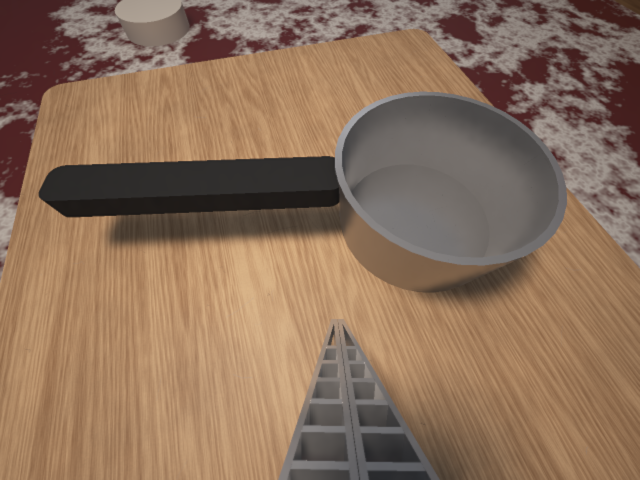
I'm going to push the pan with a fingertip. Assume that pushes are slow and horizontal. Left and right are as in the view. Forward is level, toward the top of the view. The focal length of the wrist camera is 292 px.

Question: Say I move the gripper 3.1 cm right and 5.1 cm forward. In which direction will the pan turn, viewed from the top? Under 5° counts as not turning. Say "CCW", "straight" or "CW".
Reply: straight

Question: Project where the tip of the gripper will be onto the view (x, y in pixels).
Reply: (386, 236)

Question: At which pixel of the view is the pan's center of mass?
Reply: (404, 201)

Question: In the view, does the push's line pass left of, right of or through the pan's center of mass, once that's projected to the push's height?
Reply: Through it
